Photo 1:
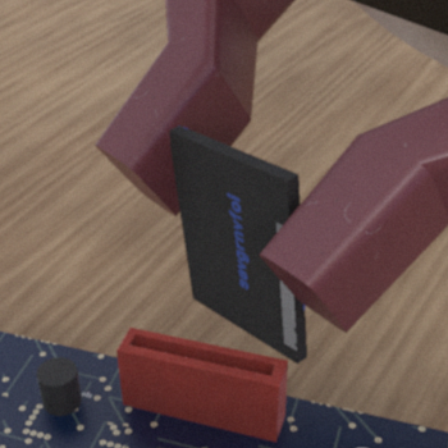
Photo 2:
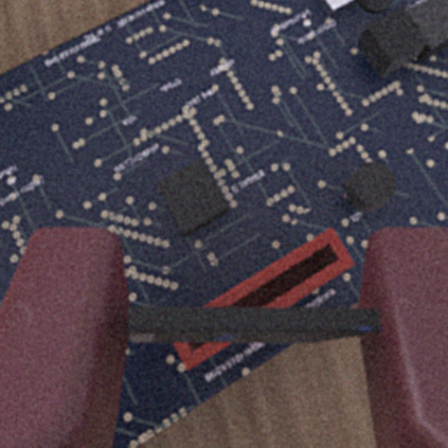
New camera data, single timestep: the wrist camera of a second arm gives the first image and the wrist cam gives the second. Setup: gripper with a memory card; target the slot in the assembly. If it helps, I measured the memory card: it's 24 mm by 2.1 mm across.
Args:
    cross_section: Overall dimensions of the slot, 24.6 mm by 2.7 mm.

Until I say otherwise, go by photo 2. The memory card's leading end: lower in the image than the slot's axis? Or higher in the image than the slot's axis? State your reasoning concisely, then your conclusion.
Leading end at (224, 334), slot at (262, 296)
Gap along the axis ≈ 6.6 mm
Pushed straight in, it lands at (223, 334)
Its miss has a component of 38.2 px down in the image
Scale that way ≈ 7.57 px/mm
Offset = 38.2 / 7.57 = 5.0 mm
Answer: Lower
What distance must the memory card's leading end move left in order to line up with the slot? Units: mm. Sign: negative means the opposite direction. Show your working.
Leading end at (224, 334), slot at (262, 296)
Gap along the axis ≈ 6.6 mm
Pushed straight in, it lands at (223, 334)
Its miss has a component of 39.4 px left
Scale that way ≈ 7.02 px/mm
Offset = 39.4 / 7.02 = 5.6 mm
Answer: -5.6
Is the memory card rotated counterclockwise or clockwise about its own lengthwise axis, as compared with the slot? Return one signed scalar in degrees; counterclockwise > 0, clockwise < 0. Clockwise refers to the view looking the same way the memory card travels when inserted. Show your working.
Across its leading end, its midline runs from (224, 343) to (224, 325)
Matched to the slot, that would run from (228, 341) to (220, 326)
So it's rolled about 30° clockwise
Answer: -30
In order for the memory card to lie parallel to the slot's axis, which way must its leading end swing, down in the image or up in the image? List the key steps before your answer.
Leading end at (224, 334)
30 mm back along its center line: (255, 320)
If it were straight, that would be at (230, 335)
The difference has a component of 15.0 px up in the image
At about 11.44 px/mm, that's 15.0 / 11.44 = 1.3 mm
Its tail end leans asin(1.3 / 30) = 2° that way, so its leading end points down in the image
Answer: Up
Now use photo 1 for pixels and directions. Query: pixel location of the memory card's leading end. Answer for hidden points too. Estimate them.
(246, 327)
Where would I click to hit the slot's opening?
(200, 353)
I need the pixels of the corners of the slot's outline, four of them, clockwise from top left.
(135, 333), (275, 363), (271, 374), (129, 344)
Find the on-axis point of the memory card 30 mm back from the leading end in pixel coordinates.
(230, 162)
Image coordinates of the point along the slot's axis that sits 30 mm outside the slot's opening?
(196, 202)
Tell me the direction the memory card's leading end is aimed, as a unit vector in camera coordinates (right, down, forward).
[0.15, 0.79, 0.59]
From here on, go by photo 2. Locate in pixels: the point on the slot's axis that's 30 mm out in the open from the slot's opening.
(282, 283)
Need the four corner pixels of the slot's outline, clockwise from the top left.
(182, 334), (329, 243), (339, 259), (192, 352)
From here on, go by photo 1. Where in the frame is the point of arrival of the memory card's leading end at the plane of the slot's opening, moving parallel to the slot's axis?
(246, 356)
